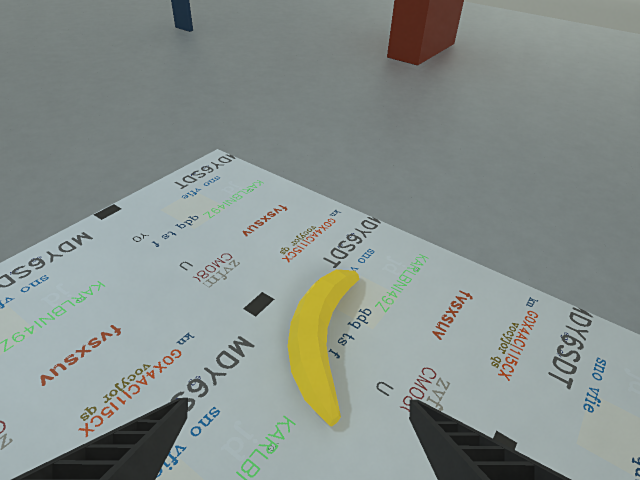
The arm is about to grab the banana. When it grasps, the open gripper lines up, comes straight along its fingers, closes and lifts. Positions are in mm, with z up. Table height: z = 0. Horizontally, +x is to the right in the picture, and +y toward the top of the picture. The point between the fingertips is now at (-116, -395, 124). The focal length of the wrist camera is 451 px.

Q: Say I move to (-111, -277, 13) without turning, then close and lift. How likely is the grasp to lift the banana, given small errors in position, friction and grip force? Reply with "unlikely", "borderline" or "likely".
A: borderline

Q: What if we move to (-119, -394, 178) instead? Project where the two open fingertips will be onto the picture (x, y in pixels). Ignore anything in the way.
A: (148, 297) and (430, 301)

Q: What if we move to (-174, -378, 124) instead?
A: (41, 359) and (250, 362)
